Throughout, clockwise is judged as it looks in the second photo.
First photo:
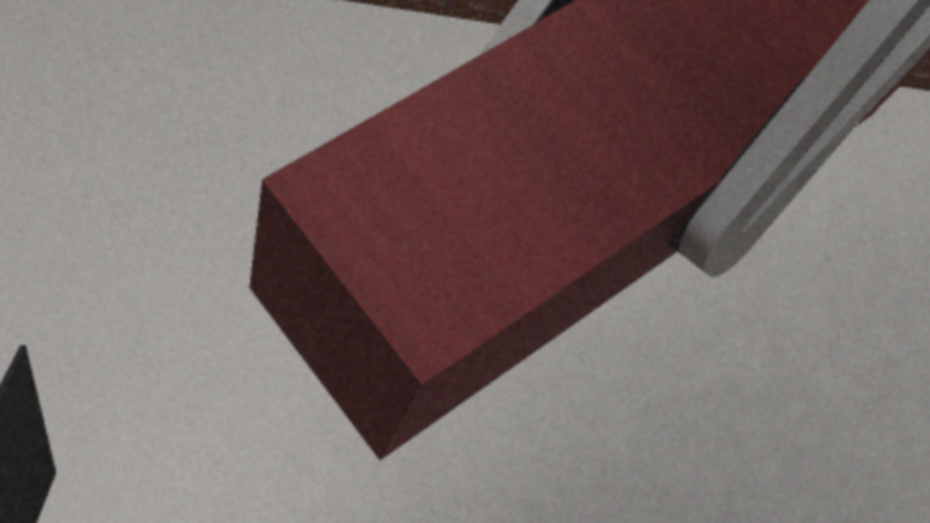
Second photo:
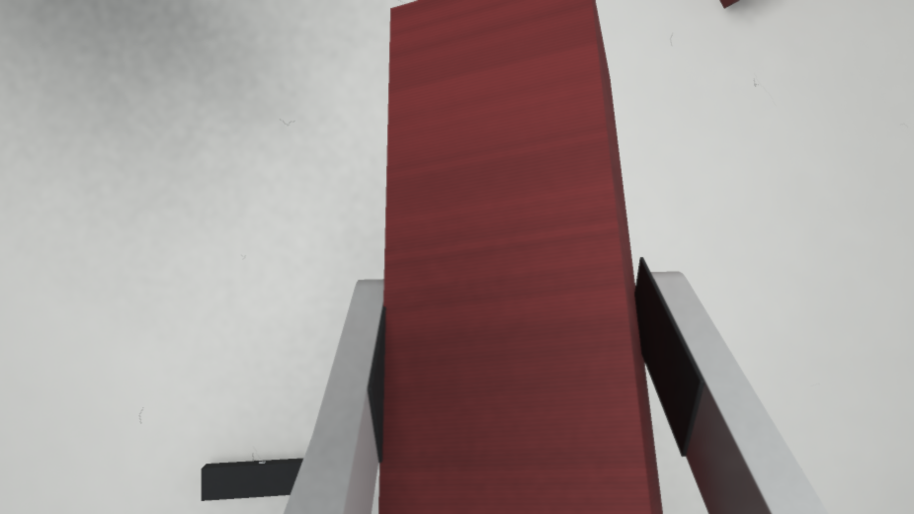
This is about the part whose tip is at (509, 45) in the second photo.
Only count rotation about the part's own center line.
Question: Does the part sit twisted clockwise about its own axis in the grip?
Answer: no
